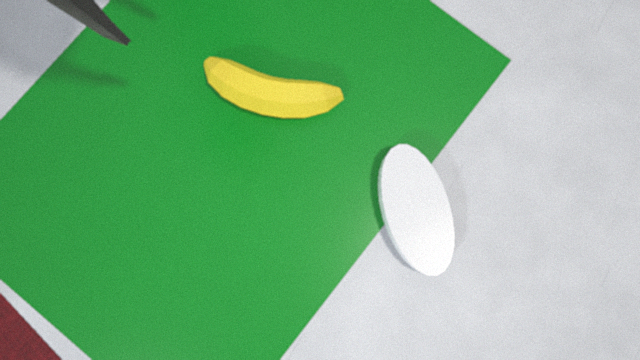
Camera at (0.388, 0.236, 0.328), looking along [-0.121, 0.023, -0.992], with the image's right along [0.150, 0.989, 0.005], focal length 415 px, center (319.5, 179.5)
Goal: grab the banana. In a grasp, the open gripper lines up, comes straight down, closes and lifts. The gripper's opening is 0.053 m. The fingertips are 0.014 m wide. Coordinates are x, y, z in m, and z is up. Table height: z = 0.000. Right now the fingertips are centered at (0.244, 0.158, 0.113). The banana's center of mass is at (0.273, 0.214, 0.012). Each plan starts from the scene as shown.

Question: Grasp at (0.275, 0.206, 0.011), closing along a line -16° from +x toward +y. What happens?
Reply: It's held firmly, and lifts cleanly.

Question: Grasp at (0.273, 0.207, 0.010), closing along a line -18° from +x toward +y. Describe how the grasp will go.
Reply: It's held firmly, and lifts cleanly.

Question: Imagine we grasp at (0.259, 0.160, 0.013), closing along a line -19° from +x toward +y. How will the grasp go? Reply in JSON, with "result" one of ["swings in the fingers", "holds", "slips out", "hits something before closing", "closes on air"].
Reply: {"result": "slips out"}

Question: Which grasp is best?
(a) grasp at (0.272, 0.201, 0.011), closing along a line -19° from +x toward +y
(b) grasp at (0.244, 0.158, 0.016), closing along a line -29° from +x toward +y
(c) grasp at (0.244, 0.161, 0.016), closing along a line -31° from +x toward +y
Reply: (a)
